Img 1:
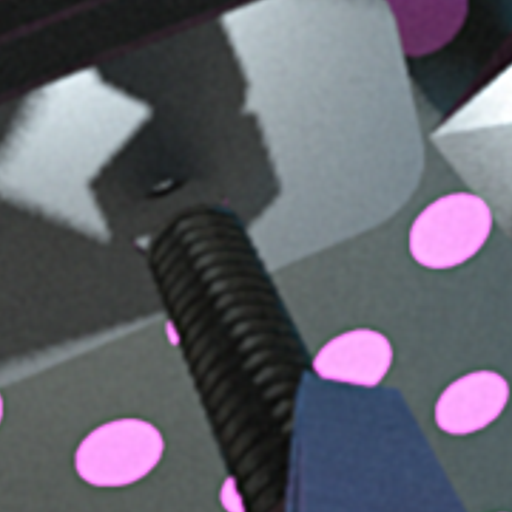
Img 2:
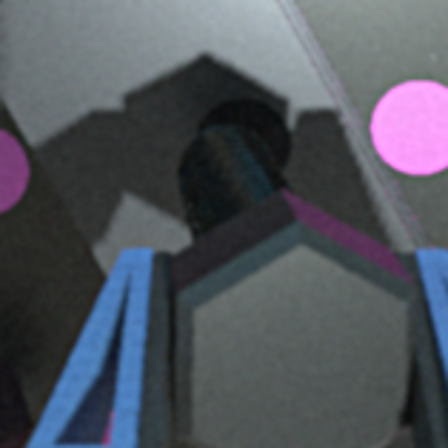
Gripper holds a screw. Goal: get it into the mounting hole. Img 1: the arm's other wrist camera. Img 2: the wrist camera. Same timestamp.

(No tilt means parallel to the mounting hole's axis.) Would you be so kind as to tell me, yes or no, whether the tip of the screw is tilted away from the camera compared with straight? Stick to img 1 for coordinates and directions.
No

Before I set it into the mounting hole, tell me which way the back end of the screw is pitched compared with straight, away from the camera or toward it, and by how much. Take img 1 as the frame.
Away from the camera by 9°

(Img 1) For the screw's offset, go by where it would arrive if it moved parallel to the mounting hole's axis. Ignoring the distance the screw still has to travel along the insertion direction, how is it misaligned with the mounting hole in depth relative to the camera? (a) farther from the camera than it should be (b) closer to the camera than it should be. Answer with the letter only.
b

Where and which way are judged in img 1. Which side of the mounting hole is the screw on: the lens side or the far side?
the lens side

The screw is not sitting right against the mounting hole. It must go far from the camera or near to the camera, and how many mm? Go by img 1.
Far from the camera, by 3 mm.
